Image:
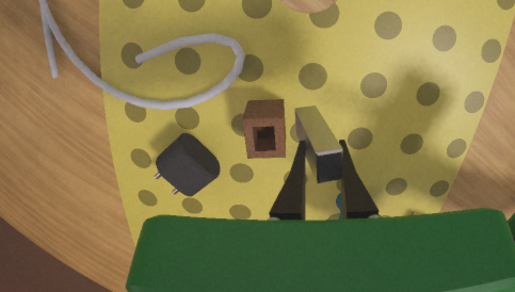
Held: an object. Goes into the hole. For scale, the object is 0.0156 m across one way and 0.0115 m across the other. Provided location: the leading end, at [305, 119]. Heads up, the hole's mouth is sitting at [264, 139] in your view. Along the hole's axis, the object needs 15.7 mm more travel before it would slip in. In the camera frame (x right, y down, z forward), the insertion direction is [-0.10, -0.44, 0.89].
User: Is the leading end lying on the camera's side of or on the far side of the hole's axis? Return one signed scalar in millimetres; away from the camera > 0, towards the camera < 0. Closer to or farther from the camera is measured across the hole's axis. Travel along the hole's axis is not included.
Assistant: -23.3
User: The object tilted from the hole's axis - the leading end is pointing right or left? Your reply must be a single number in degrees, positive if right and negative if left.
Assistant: -10
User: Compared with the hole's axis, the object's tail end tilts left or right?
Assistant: right
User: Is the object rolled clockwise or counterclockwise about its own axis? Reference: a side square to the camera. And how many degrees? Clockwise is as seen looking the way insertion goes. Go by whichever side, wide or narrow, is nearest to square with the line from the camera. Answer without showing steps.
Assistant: 22 degrees clockwise
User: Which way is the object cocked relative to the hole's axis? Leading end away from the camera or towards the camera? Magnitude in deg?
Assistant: 3 degrees away
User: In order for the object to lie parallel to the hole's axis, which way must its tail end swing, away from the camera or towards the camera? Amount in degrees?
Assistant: 3 degrees away
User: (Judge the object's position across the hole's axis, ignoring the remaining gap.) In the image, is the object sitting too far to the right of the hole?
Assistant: Yes
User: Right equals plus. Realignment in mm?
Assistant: -23.6 mm
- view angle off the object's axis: 27 degrees
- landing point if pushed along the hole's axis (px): [304, 107]
